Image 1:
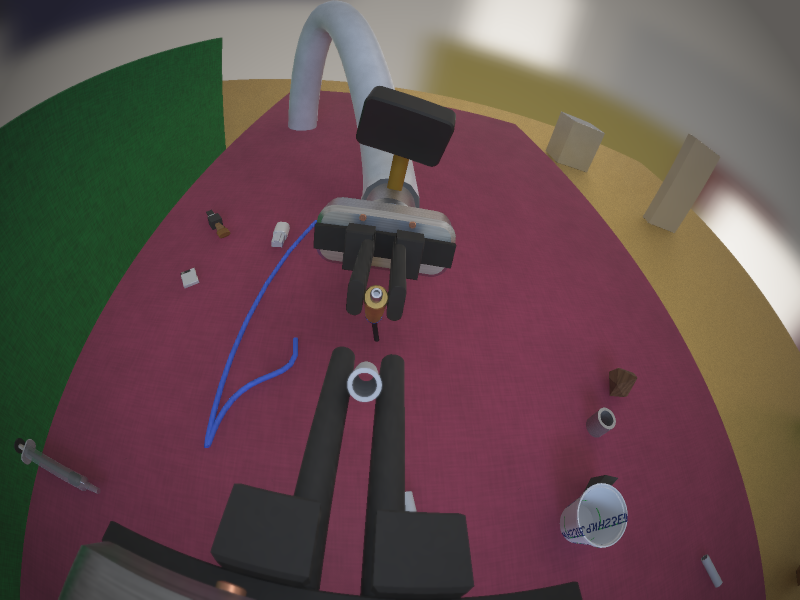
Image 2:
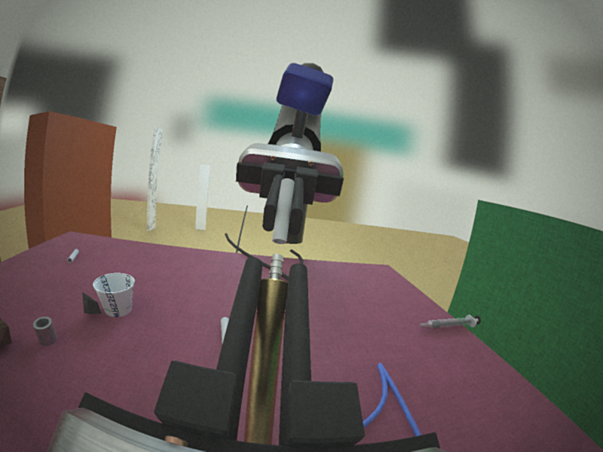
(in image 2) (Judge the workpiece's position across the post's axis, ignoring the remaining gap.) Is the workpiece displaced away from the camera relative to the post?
Yes
